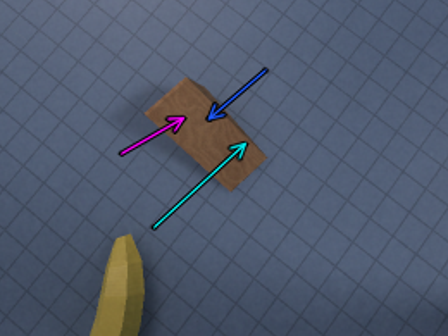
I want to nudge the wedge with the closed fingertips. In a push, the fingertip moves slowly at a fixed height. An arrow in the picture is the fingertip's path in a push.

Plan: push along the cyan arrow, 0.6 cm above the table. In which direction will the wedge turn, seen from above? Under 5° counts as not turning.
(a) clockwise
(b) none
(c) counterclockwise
c
